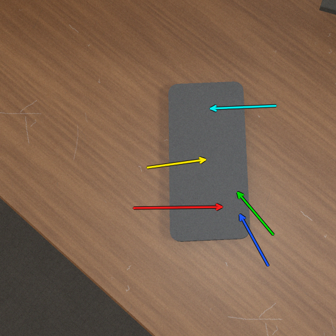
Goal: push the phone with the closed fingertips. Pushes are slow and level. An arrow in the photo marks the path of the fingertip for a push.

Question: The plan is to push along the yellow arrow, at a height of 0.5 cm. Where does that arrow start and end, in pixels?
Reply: From (147, 167) to (204, 159)

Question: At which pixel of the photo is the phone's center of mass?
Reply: (208, 159)

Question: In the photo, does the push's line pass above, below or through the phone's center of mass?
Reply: Through it

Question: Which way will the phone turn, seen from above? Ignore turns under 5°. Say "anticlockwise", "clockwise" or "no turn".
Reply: no turn
